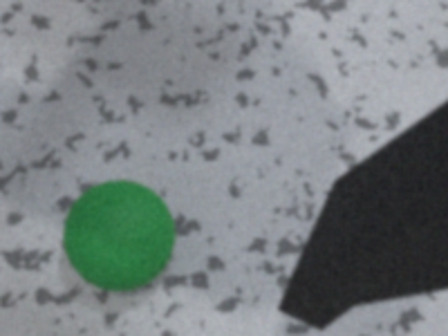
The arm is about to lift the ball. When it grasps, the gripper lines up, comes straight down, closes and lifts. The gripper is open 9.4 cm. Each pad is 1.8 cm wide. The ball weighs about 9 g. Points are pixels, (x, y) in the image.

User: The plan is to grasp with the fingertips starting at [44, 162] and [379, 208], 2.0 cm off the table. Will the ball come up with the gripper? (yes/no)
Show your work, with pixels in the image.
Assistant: Way in: clear.
The fingers overlap it by 0.9 cm from their tips.
They only catch its edge, so the first finger pushes it aside.
Answer: no
